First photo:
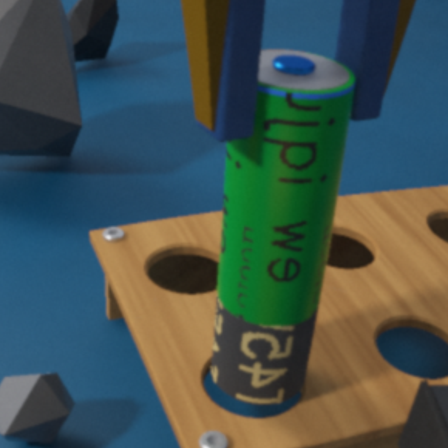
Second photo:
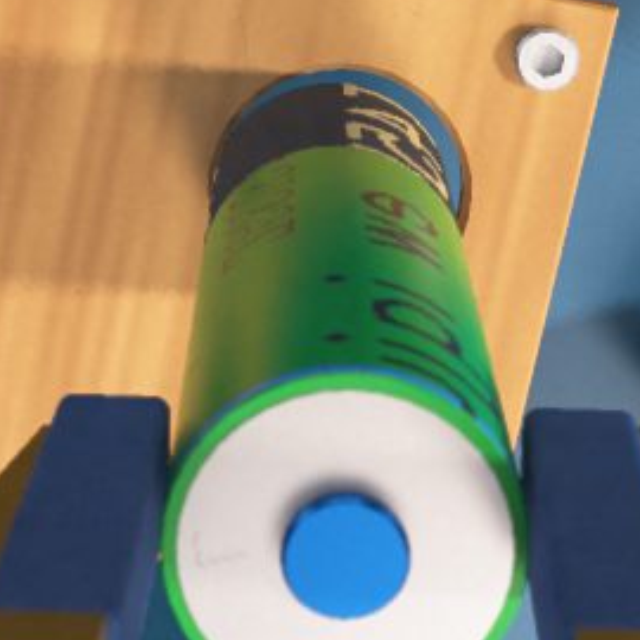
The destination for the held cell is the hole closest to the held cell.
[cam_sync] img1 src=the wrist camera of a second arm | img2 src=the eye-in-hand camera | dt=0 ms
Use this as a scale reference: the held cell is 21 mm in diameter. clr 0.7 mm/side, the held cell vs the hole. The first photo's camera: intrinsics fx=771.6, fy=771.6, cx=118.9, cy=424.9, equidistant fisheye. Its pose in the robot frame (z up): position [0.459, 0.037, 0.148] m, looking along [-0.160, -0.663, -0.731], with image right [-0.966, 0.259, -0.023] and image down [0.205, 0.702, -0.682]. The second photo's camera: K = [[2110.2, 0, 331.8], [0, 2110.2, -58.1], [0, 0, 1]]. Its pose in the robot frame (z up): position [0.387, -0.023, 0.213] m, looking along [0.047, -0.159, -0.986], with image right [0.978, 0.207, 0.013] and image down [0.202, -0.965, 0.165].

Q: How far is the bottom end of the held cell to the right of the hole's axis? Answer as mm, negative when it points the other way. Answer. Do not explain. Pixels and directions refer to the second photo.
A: -0.9
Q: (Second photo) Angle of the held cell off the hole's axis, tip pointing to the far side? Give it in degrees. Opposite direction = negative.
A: 0.0
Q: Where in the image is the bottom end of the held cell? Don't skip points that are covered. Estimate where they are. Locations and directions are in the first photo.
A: (258, 372)
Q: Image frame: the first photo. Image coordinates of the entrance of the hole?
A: (253, 379)
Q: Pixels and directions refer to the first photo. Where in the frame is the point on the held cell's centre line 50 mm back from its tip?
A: (283, 170)
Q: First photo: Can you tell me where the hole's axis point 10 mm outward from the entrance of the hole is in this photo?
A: (258, 345)
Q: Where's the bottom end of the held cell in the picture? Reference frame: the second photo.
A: (330, 196)
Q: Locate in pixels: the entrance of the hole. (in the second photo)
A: (339, 191)
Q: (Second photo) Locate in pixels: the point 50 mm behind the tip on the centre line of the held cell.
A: (339, 413)
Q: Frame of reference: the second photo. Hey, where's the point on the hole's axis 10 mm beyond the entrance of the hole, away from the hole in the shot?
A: (341, 225)
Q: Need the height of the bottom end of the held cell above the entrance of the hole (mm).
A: 2.1 mm
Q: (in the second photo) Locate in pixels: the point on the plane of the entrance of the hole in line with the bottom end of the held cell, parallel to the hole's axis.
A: (330, 190)
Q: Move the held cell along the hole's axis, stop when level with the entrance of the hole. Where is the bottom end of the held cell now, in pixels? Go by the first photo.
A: (257, 378)
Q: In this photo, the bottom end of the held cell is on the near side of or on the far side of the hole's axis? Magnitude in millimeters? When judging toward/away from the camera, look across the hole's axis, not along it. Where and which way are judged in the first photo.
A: far side, 0.4 mm
